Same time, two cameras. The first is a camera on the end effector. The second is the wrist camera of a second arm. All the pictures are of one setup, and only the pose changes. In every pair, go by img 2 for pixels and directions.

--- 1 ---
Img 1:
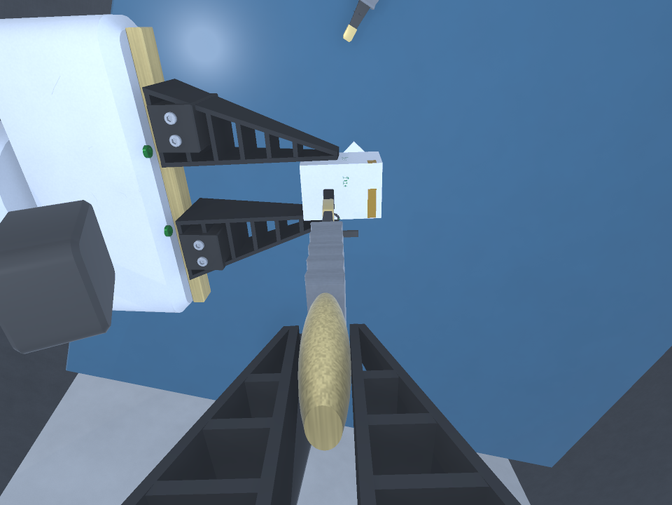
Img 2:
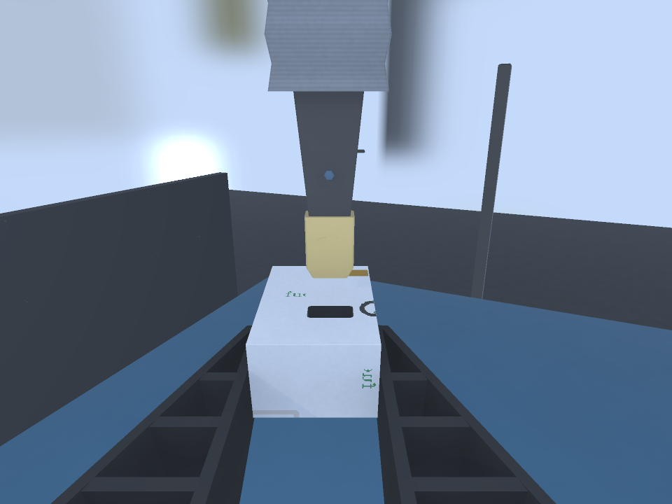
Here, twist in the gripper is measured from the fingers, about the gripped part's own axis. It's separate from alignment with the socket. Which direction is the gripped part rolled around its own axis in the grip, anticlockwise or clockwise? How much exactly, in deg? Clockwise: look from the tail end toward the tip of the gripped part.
0.0°
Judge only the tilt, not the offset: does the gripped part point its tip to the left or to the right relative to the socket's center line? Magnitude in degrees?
0.0°
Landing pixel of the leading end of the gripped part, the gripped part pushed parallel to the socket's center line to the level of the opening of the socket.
x=330, y=311
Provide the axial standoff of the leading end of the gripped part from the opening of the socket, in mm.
8

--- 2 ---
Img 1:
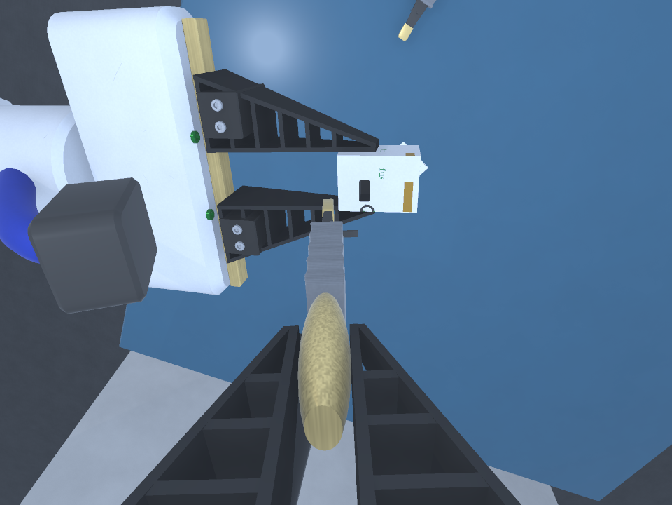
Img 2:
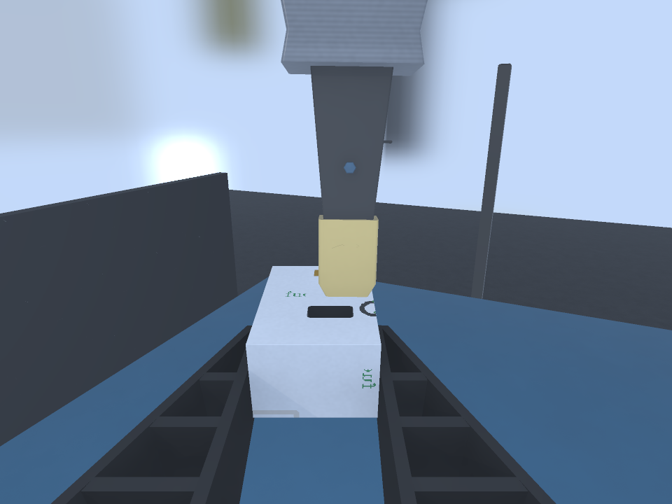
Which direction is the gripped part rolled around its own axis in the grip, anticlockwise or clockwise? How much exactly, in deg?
0.0°
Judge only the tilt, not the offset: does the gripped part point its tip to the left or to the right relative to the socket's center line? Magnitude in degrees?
0.7° left
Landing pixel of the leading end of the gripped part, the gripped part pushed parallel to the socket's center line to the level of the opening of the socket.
x=345, y=353
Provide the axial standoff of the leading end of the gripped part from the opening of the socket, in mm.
11

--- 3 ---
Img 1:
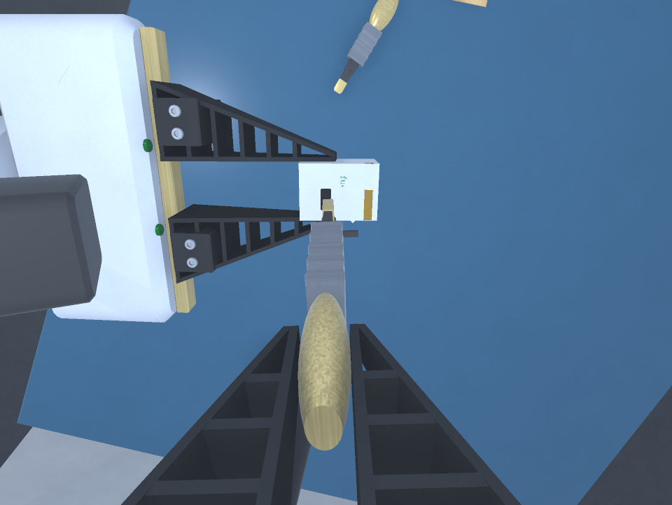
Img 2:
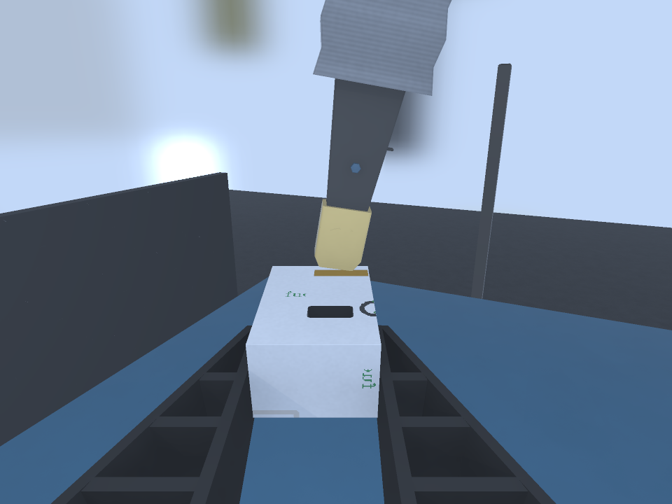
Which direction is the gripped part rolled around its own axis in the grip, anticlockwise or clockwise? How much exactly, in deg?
0.0°
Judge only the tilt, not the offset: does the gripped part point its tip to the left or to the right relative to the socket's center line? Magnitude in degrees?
9.5° left
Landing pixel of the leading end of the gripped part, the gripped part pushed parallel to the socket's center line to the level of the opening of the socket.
x=335, y=309
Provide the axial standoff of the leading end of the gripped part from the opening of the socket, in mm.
9

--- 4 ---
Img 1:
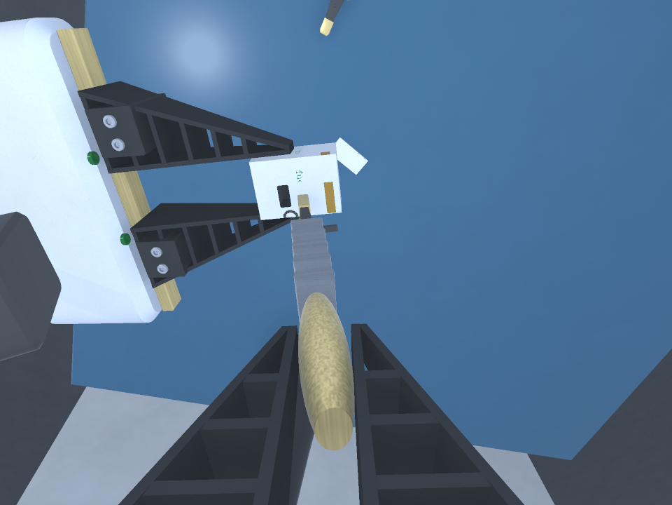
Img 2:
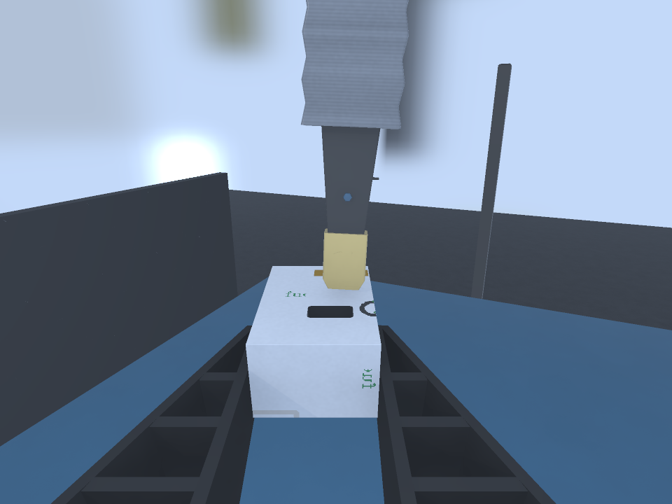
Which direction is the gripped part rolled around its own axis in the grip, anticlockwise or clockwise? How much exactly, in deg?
1.0° anticlockwise
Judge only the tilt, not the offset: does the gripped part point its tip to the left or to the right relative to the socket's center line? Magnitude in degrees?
2.2° left
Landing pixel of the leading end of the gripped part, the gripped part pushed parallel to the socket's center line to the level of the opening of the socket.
x=343, y=294
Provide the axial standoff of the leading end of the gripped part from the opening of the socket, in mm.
2

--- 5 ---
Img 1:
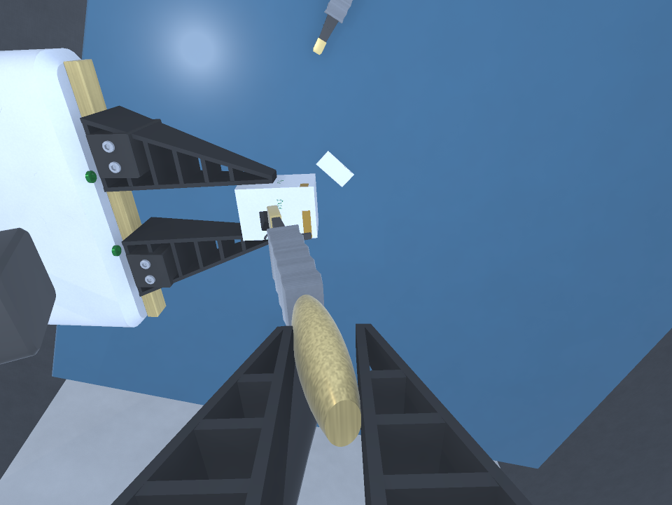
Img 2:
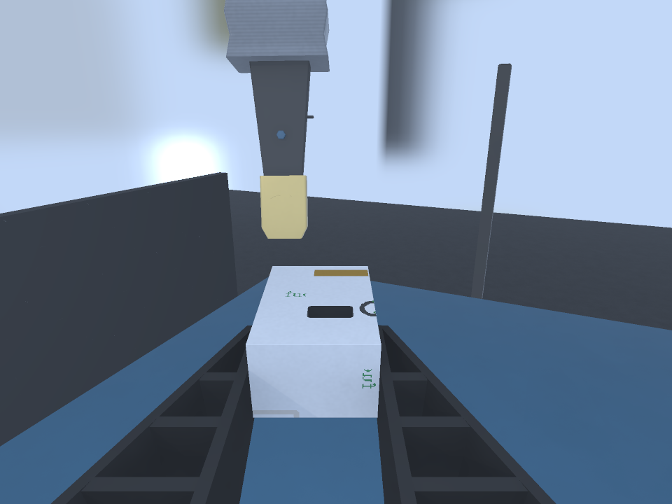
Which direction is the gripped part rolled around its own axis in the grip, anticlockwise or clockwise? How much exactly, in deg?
0.1° anticlockwise
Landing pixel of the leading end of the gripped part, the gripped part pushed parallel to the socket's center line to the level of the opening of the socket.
x=288, y=297
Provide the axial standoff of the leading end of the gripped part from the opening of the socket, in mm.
13

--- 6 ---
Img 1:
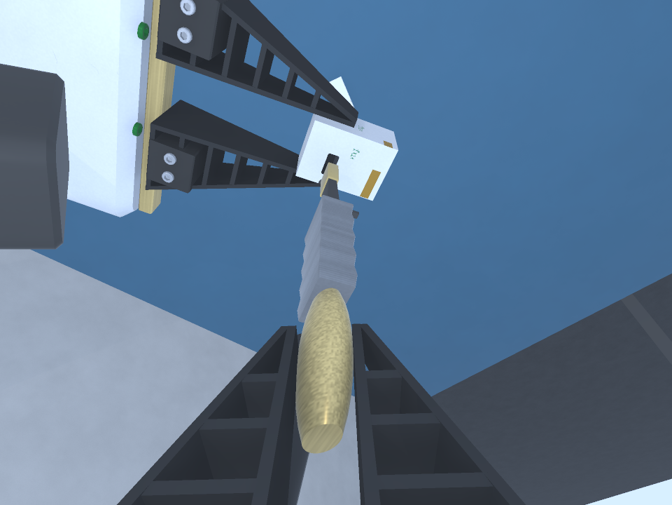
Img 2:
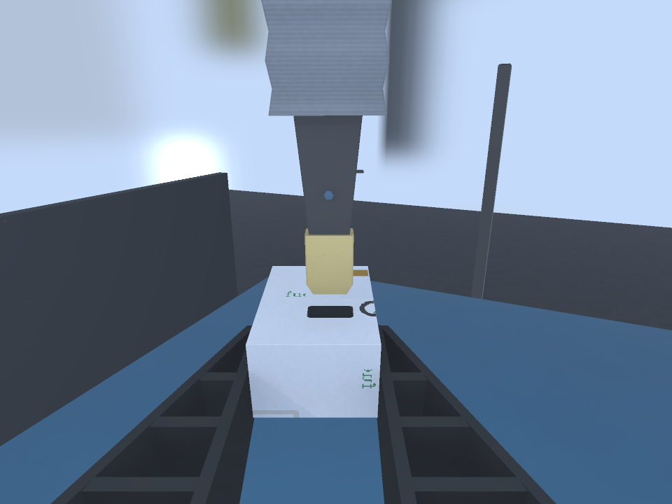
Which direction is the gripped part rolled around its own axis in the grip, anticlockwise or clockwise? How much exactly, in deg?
22.2° clockwise
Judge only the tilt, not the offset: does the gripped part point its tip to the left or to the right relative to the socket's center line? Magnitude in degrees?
0.2° right
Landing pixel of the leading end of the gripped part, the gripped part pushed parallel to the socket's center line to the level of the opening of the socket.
x=330, y=311
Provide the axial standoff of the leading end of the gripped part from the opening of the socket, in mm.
5
